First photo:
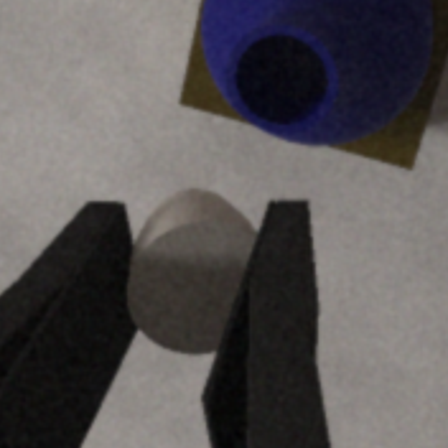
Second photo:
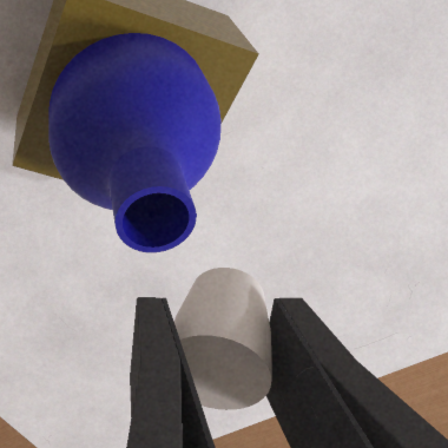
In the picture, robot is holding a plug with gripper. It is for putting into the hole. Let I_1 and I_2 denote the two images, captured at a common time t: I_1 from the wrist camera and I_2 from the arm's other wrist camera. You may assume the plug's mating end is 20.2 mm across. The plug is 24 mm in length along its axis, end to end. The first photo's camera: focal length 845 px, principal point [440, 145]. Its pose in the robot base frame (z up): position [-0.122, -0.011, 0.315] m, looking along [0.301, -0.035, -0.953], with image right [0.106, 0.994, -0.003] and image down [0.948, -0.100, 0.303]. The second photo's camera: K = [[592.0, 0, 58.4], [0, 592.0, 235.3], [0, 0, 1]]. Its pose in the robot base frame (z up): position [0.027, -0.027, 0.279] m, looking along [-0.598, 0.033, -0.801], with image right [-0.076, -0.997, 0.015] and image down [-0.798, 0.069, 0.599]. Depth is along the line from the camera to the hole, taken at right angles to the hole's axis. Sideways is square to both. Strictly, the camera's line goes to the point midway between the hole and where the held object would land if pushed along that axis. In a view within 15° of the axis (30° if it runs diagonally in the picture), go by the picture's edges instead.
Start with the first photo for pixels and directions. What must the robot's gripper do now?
Tilt the plug's rear end 19° to the left, pivoting on its leading end. Move the plug 7.2 mm to the right and 15.3 mm toward the top of the picture. Then slide it straight in.
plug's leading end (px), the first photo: [193, 232]
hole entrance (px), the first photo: [281, 80]
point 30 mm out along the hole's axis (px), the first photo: [253, 116]
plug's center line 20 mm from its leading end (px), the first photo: [201, 278]
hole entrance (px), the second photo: [155, 221]
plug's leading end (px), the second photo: [227, 294]
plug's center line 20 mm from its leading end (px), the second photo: [216, 359]
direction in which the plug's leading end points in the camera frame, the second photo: [0.32, -0.58, 0.75]
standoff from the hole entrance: 50.5 mm
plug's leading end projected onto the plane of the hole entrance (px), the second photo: [186, 179]
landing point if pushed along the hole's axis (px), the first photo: [254, 144]
